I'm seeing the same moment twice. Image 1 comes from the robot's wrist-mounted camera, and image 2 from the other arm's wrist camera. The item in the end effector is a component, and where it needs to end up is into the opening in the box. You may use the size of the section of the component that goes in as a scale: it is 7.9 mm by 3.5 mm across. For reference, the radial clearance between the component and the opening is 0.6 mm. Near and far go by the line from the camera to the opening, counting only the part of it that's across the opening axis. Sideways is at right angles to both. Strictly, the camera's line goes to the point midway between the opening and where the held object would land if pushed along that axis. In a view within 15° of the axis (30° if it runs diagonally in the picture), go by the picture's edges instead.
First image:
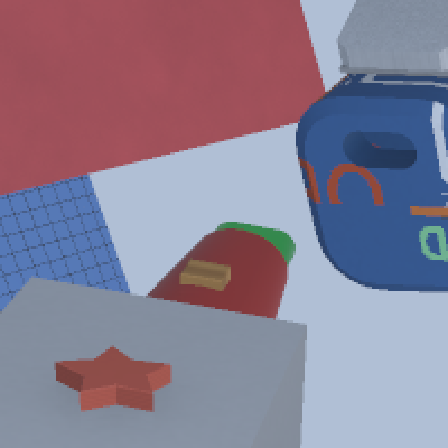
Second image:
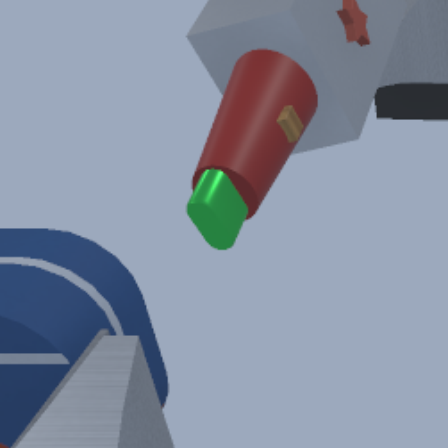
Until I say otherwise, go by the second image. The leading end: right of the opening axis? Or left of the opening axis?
right
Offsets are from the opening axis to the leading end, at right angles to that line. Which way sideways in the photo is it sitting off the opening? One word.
right
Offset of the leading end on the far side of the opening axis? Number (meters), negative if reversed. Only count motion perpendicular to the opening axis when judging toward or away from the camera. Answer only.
0.0023
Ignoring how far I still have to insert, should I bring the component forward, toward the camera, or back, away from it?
I should bring it forward.
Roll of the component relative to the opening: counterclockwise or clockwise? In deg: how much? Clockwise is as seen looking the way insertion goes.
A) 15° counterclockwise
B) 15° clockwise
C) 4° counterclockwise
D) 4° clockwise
B
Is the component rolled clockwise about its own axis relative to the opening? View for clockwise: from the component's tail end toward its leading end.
yes
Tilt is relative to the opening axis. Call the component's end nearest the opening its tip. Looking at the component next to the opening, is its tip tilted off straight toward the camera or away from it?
Its tip is tilted off away from the camera.
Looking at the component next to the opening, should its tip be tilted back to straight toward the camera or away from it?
Its tip should be tilted back toward the camera.
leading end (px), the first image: [256, 240]
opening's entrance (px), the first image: [379, 150]
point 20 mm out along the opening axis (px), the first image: [319, 212]
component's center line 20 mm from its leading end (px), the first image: [207, 322]
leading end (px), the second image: [209, 226]
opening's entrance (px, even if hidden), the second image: [103, 331]
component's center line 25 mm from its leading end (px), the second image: [263, 115]
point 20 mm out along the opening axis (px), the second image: [174, 236]
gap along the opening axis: 0.0288 m
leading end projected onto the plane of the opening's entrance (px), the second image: [115, 358]
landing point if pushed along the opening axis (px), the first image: [352, 146]
